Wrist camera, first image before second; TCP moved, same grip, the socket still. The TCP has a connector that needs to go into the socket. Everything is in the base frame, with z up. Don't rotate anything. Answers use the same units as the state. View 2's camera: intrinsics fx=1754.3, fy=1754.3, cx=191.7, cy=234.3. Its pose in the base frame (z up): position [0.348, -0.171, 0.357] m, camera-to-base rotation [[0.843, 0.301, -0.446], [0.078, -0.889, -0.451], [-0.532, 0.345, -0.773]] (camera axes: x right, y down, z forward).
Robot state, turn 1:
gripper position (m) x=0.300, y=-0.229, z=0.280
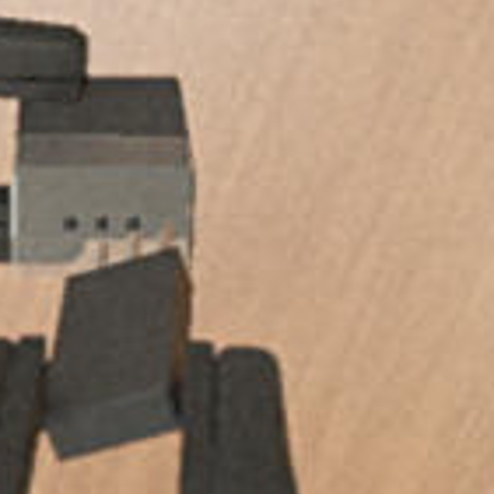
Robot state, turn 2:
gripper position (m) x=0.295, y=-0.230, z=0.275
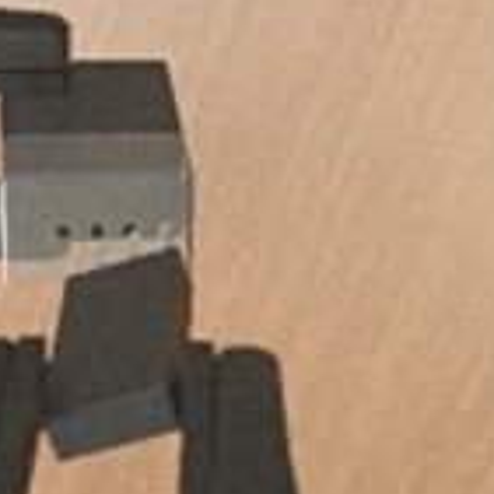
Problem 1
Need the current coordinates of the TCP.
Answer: x=0.295, y=-0.230, z=0.275

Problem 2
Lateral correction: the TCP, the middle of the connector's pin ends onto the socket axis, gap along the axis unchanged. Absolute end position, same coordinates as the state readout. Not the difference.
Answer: x=0.293, y=-0.231, z=0.277

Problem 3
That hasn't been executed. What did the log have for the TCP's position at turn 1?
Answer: x=0.300, y=-0.229, z=0.280
